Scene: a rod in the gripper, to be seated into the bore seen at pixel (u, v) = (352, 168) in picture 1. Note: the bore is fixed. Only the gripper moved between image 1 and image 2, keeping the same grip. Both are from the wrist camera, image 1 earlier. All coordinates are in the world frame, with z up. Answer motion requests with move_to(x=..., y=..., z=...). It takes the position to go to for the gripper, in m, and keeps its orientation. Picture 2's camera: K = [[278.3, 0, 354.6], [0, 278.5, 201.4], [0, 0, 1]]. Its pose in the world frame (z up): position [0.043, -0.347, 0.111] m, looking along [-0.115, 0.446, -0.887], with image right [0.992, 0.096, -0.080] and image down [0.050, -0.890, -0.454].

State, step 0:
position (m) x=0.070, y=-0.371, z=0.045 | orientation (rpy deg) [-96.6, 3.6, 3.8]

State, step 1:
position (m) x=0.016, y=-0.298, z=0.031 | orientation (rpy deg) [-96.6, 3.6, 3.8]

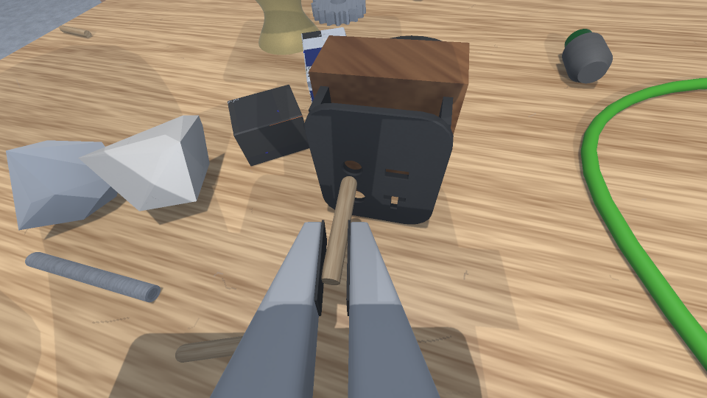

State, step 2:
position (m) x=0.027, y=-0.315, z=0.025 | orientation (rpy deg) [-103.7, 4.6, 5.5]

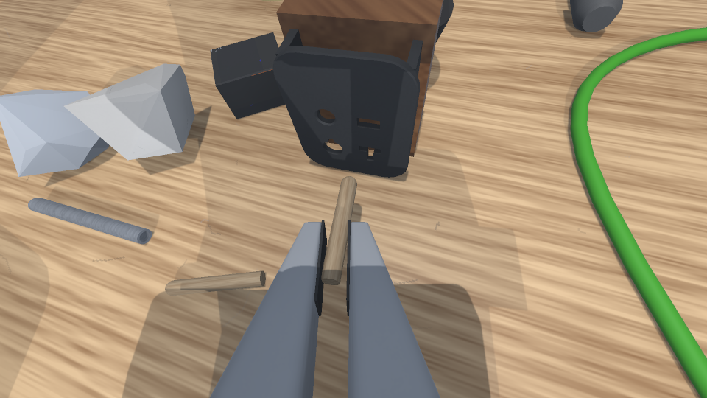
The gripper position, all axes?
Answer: x=0.027, y=-0.315, z=0.025
